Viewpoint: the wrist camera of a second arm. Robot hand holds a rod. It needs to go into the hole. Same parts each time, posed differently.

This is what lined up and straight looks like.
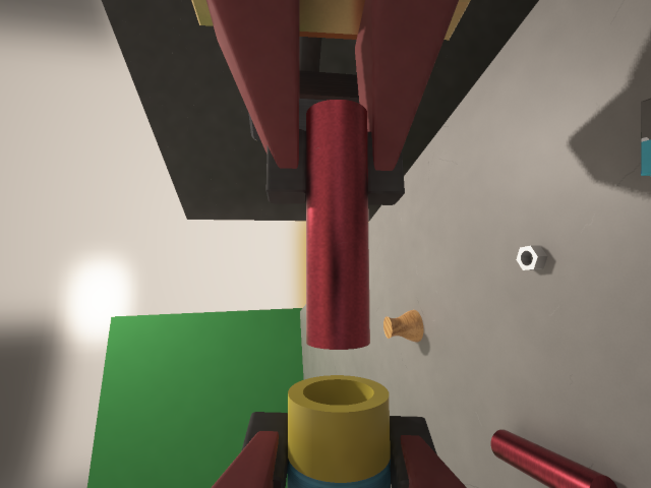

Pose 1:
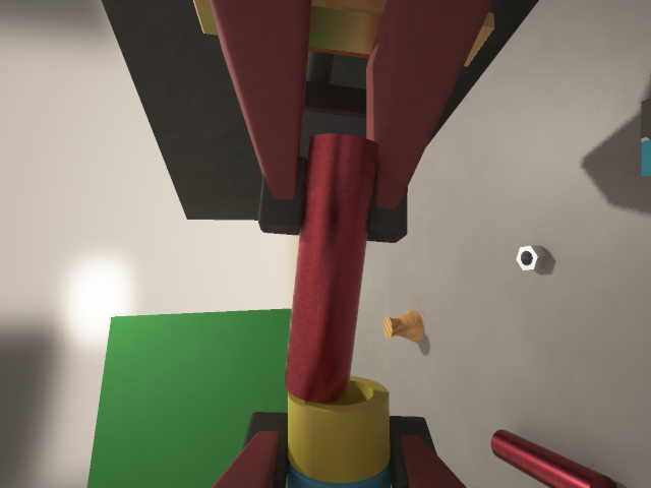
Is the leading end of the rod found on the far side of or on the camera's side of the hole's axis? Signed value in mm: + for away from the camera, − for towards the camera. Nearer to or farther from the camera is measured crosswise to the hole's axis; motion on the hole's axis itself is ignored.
0

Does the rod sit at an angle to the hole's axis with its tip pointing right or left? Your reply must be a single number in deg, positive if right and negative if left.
-7

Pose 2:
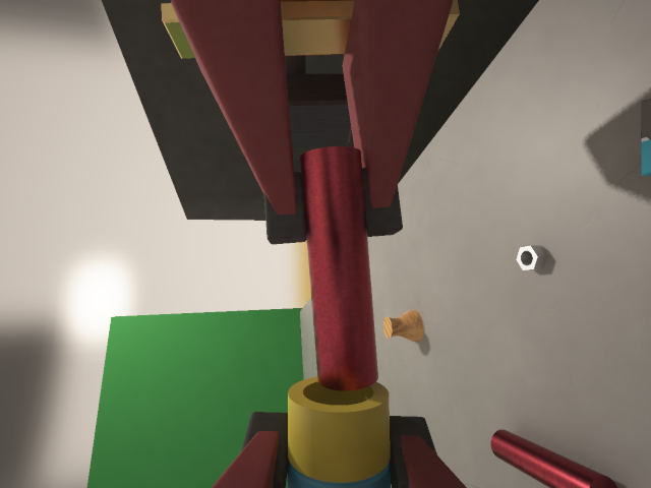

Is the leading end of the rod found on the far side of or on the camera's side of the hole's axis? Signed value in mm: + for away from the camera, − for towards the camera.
6

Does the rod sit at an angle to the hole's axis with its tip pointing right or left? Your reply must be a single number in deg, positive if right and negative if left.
4

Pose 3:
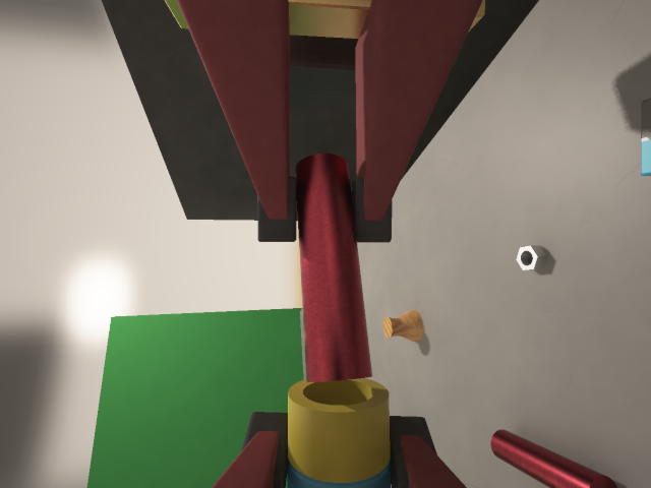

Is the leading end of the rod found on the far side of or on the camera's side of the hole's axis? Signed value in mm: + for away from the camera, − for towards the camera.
-2

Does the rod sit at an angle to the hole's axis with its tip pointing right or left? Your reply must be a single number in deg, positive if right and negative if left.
5
